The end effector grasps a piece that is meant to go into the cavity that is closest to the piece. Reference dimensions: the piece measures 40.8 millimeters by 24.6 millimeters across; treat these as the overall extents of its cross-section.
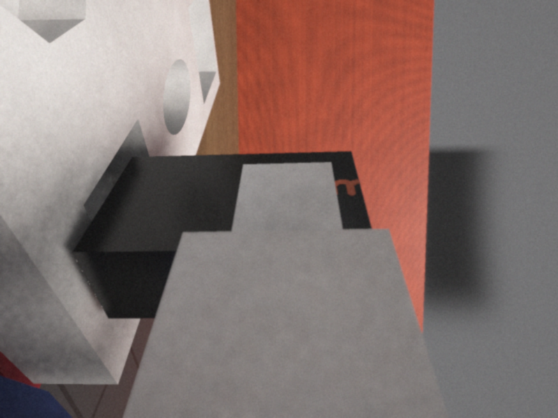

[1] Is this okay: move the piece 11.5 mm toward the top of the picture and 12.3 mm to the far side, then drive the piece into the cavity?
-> Not yet. Turn the piece 3° counterclockwise, as seen from its rear end. Then make that move, and slide it straight in.
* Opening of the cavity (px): (129, 193)
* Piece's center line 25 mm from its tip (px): (207, 229)
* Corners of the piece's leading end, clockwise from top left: (131, 156), (151, 218), (107, 318), (71, 252)
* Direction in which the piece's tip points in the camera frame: [-1.00, 0.02, 0.04]
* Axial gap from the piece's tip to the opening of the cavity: 2.8 mm
